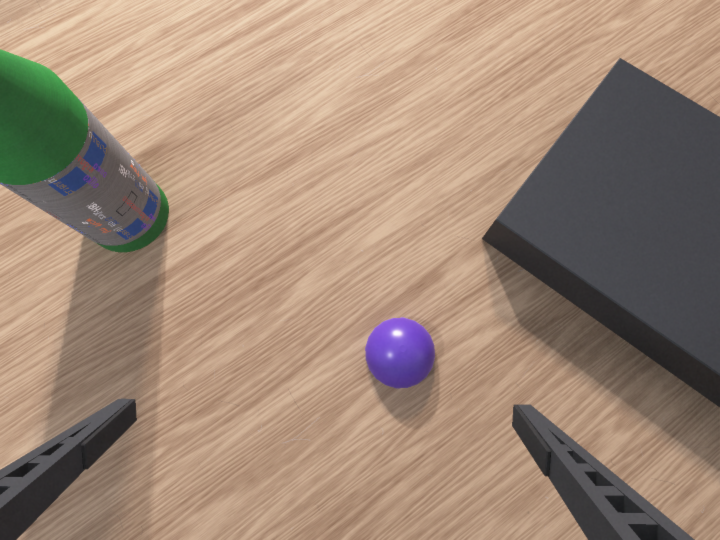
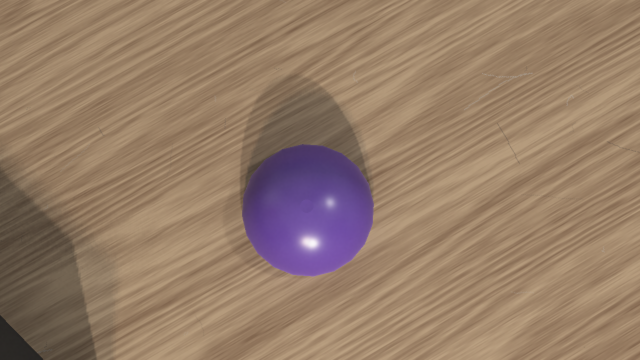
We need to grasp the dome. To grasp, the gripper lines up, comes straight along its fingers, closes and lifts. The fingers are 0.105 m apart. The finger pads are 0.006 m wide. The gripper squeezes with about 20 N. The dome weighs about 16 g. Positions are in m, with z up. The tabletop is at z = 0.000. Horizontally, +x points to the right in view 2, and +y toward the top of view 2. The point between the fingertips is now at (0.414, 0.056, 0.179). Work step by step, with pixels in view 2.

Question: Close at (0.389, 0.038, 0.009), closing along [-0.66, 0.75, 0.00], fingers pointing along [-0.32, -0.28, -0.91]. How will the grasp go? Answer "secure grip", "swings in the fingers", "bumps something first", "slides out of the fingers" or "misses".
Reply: Open fingertips: (250, 54) and (453, 284)
Their height above the table: 0.009 m
Way in: clear.
The fingers overlap it by 0.004 m from their tips.
They meet a corner or a slope.
That's too steep for friction to hold.
Answer: slides out of the fingers
